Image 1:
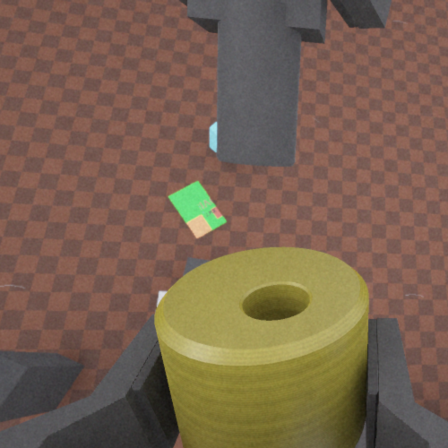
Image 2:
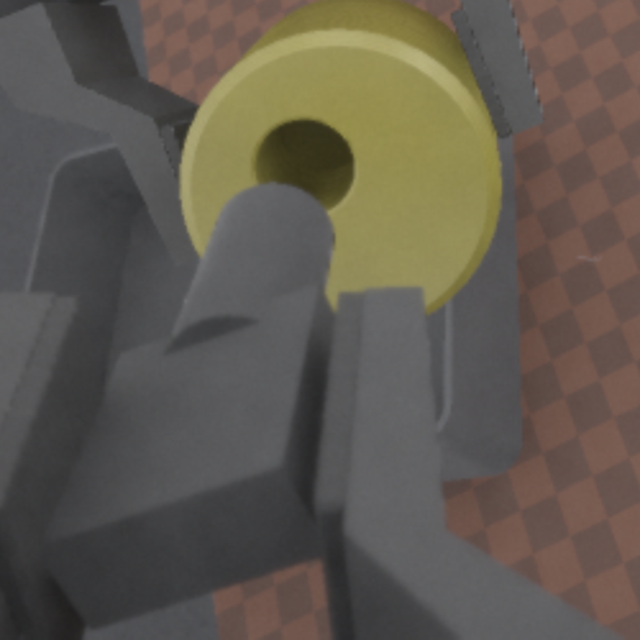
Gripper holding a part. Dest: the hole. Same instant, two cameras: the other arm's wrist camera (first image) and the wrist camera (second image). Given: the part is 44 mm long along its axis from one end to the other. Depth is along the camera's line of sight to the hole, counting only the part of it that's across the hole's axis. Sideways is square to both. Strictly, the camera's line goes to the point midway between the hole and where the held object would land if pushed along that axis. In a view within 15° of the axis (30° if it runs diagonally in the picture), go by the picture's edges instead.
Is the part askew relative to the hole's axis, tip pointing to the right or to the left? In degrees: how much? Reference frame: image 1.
Left, 7 degrees
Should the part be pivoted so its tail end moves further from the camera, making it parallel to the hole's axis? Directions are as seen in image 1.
No
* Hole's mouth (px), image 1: [276, 299]
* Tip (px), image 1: [256, 162]
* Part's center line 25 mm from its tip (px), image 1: [261, 4]
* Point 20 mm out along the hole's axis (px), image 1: [268, 206]
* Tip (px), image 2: [276, 233]
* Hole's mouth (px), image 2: [304, 169]
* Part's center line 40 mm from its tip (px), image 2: [194, 513]
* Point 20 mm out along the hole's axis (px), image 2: [281, 219]
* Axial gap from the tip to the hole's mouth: 28.3 mm
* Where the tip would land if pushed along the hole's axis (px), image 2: [309, 159]
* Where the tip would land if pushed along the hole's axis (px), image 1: [269, 301]
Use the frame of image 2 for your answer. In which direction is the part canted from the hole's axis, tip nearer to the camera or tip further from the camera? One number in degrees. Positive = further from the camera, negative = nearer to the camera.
-10
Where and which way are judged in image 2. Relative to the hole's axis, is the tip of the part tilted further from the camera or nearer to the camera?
Nearer
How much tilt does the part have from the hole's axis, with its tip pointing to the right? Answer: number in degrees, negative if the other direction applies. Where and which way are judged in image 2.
-4
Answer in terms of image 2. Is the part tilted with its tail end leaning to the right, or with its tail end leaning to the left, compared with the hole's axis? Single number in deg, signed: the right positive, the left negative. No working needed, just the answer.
4
